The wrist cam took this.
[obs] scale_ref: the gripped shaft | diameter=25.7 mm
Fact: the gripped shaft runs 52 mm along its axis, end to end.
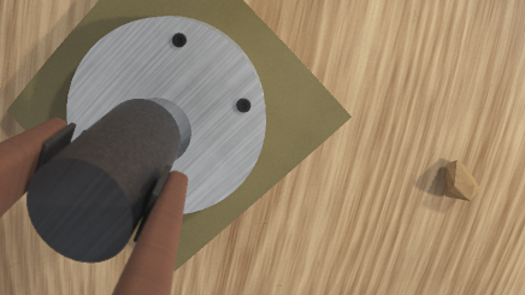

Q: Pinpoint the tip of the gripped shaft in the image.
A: (141, 138)

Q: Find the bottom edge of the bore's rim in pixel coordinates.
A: (159, 164)

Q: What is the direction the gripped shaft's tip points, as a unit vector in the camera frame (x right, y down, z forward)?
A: [0.06, -0.34, 0.94]

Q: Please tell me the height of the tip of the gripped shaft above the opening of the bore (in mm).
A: 29.3

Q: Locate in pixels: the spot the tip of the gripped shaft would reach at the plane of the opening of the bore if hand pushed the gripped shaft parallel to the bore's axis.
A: (158, 116)

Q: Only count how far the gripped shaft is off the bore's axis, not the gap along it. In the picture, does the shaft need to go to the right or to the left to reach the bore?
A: It needs to go to the left.

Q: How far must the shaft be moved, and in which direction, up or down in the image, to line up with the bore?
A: 5.7 mm down

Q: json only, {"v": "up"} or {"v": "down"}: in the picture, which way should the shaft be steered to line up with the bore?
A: {"v": "down"}

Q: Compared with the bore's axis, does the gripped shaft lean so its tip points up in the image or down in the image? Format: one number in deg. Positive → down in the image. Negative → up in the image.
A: -2

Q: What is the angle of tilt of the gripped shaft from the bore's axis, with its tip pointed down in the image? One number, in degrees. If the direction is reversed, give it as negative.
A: -2

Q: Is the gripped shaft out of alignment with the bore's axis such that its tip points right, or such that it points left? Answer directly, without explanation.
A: right

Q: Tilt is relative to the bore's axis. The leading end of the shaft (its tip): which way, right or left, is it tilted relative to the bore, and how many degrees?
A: Right, 3°
